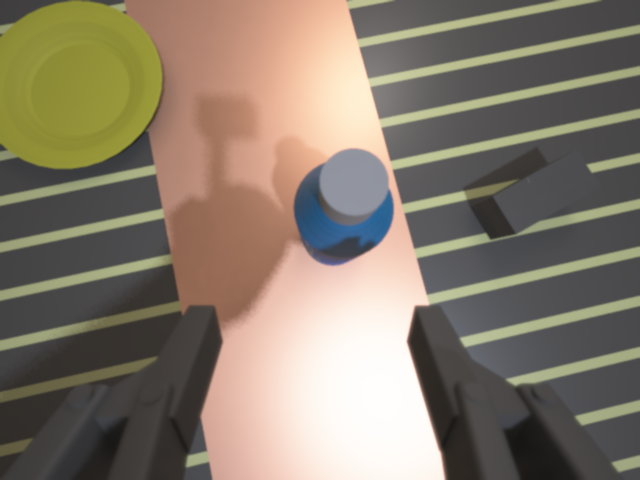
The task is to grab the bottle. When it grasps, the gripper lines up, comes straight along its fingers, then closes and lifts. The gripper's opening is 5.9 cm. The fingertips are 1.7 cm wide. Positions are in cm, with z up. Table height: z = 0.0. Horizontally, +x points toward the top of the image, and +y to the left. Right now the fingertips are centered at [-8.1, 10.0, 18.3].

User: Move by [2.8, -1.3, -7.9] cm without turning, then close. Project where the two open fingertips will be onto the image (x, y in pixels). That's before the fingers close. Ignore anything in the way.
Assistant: [285, 253] and [390, 254]

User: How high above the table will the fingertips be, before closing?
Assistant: 10.4 cm

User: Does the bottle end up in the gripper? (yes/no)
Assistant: no

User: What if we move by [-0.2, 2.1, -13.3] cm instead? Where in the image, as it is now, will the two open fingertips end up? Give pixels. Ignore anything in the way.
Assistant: [244, 301] and [326, 301]

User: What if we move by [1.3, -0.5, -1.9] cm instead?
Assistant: [248, 283] and [406, 283]

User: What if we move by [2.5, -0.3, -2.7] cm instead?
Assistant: [249, 251] and [395, 251]

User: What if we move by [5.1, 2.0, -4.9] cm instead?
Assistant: [211, 200] and [334, 201]

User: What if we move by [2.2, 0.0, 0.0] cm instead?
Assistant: [222, 252] and [408, 252]

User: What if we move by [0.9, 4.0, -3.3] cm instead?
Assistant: [146, 291] and [290, 291]
